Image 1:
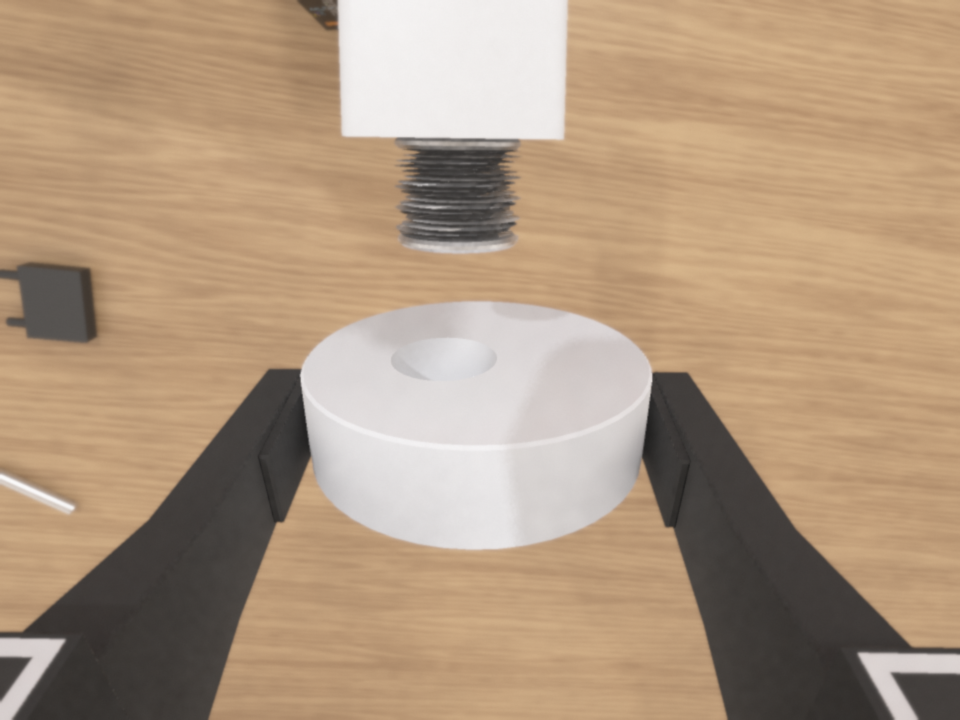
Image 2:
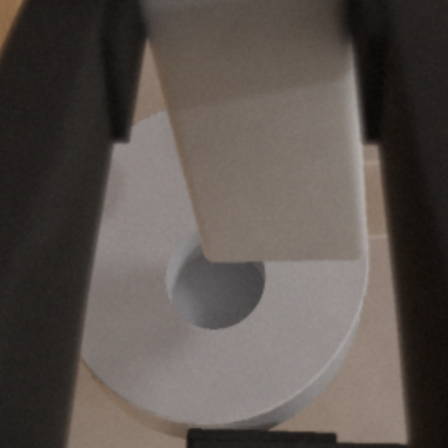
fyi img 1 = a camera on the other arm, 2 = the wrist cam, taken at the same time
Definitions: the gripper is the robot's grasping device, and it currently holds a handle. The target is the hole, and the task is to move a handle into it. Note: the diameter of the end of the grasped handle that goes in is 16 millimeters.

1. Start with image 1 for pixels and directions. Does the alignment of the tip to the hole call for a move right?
no
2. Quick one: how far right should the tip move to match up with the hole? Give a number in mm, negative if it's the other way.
-2.4
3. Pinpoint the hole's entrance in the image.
(444, 357)
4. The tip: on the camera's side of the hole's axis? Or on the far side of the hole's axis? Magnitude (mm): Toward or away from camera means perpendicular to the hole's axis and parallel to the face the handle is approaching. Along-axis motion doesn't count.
camera's side, 13.1 mm
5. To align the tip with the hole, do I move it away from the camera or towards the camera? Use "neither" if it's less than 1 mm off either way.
away
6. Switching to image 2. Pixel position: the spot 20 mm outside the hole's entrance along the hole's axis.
(208, 237)
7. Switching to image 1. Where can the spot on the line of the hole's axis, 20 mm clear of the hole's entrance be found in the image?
(440, 236)
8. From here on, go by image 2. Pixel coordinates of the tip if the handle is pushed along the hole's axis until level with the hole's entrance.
(289, 257)
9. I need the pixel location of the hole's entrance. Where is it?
(215, 276)
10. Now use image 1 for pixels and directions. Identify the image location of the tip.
(457, 242)
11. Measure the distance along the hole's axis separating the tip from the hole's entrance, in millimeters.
22.0 mm
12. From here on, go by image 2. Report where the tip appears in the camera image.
(289, 212)
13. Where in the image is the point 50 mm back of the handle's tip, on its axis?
(264, 58)
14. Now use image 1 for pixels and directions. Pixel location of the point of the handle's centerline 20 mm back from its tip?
(458, 71)
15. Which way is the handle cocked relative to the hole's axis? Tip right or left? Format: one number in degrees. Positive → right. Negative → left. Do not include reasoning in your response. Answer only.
-1
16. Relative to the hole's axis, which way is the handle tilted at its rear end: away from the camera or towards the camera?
away
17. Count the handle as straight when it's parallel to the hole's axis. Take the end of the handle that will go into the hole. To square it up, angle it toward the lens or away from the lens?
Away from the lens
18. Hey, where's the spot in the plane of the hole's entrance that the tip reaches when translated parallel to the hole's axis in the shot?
(460, 394)
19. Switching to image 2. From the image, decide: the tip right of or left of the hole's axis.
right
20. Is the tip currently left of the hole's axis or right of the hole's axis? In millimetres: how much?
right, 13.2 mm
